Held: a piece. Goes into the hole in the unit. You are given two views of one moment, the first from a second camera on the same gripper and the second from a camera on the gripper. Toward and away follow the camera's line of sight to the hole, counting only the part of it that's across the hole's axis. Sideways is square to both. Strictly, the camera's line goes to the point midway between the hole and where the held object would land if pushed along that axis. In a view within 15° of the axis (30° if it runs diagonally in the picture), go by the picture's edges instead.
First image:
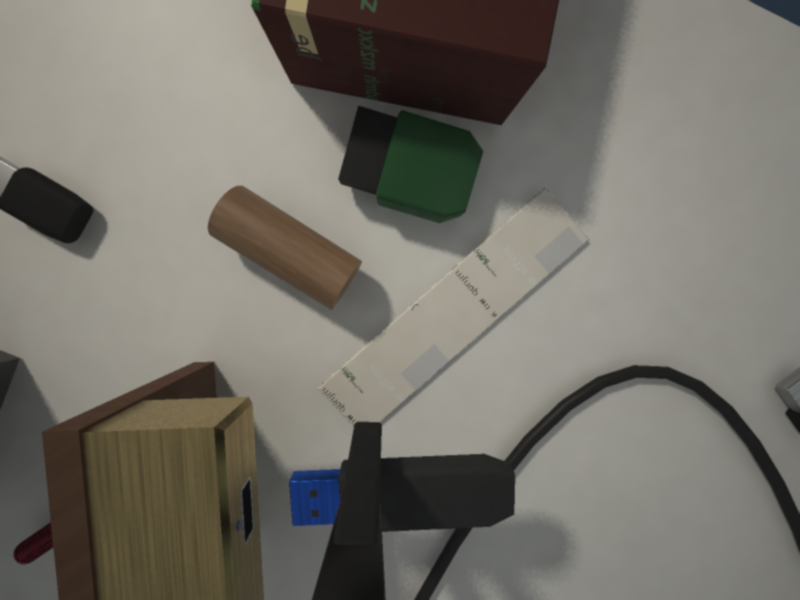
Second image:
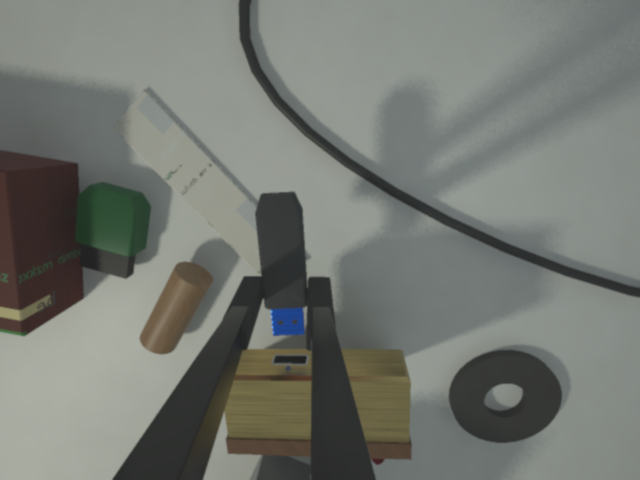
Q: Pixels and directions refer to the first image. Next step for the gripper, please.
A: Roll the piece 5° clockwise, as seen from its tail end. Move the piece 2.1 mm toward the bottom of the picture and 2.9 mm toward the viewer. Then slide it straight in.
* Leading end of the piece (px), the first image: (292, 498)
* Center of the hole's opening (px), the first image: (247, 510)
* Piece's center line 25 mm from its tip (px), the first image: (394, 493)
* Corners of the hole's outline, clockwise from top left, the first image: (249, 478), (252, 528), (244, 543), (241, 490)
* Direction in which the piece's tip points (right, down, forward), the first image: [-1.00, 0.03, -0.03]
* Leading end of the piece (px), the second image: (289, 332)
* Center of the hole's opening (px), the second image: (290, 359)
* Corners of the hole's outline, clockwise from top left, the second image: (275, 355), (307, 355), (305, 363), (272, 363)
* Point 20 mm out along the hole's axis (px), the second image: (286, 312)
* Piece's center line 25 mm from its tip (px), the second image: (284, 272)
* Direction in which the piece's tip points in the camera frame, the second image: [0.05, 0.96, 0.28]
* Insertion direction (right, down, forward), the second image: [0.05, 0.96, 0.28]
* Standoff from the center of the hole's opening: 9.7 mm
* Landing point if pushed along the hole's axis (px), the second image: (291, 354)
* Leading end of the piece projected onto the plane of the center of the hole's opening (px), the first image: (252, 500)
